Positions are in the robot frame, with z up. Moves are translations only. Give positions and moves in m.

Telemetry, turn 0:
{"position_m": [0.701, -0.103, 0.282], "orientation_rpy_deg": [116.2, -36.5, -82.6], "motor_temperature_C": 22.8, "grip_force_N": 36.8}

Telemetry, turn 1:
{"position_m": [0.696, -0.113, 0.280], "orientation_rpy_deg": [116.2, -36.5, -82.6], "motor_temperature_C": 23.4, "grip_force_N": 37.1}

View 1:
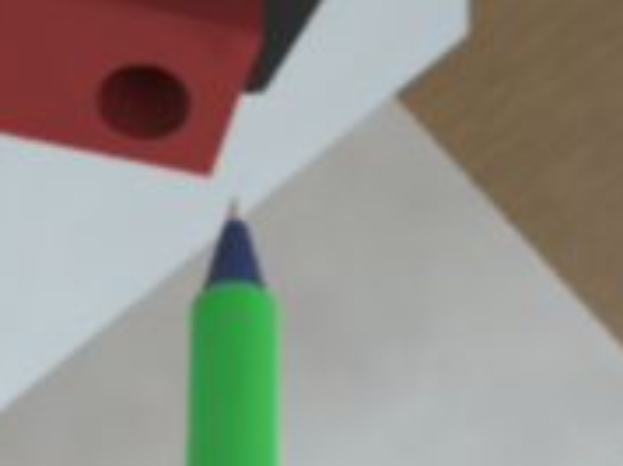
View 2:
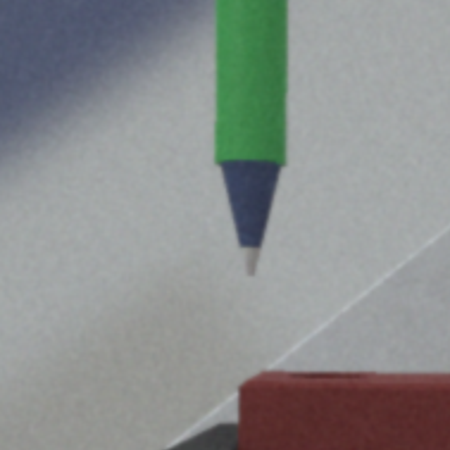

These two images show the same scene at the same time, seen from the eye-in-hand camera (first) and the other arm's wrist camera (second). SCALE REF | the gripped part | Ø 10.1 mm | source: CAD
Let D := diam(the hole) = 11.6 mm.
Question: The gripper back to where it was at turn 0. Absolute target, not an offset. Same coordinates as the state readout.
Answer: [0.701, -0.103, 0.282]

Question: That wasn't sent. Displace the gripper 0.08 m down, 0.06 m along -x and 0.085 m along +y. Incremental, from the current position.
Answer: [-0.060, 0.085, -0.080]
